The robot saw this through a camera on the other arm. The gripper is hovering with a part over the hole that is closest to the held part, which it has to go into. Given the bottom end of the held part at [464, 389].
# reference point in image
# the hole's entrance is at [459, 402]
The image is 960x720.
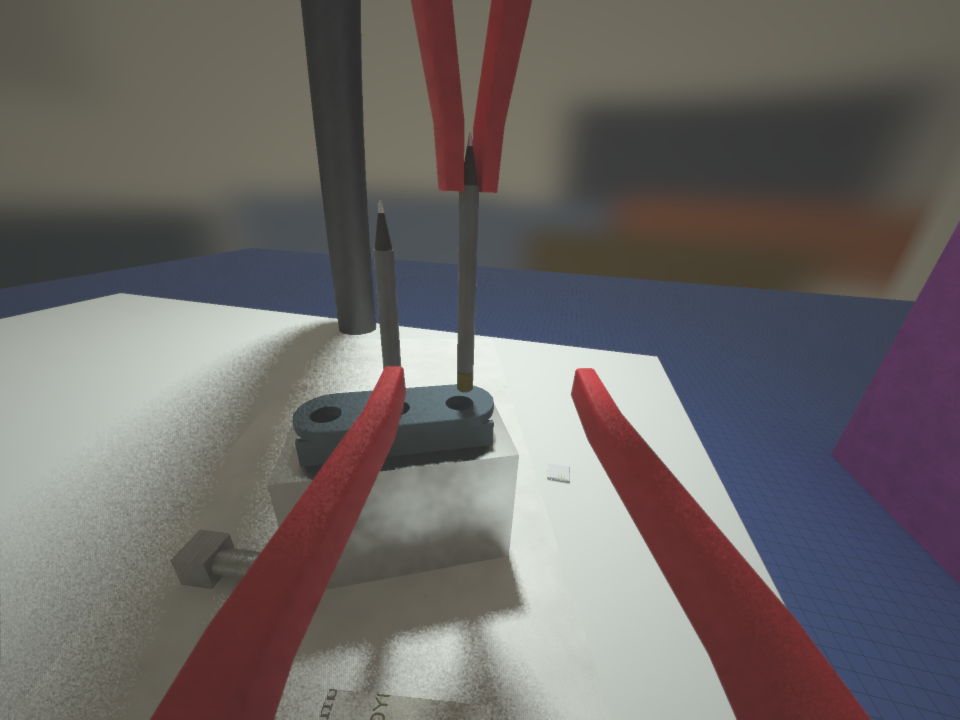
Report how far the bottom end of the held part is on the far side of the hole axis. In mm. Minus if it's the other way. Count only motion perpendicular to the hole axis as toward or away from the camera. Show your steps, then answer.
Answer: Leading end at [464, 389], hole at [459, 402]
Gap along the axis ≈ 6.4 mm
Pushed straight in, it lands at [464, 399]
Its miss has a component of 3.5 px further from the camera
Scale that way ≈ 0.93 px/mm
Offset = 3.5 / 0.93 = 3.8 mm
So: 3.8

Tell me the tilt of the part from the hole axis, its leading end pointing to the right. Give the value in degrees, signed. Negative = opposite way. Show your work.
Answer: Leading end at [464, 389]
50 mm back along its center line: [466, 302]
If it were straight, that would be at [466, 302]
The difference has a component of 0.0 px to the right
At about 2.0 px/mm, that's 0.0 / 2.0 = 0.0 mm
Its rear end leans asin(0.0 / 50) = 0° that way
So: 0
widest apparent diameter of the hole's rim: 28 px
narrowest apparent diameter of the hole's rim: 15 px
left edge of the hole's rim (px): [445, 402]
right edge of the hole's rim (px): [473, 402]
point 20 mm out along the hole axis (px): [459, 370]
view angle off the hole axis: 58°
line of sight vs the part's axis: 61°
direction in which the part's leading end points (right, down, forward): [-0.04, 0.91, 0.42]
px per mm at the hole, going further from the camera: 0.9
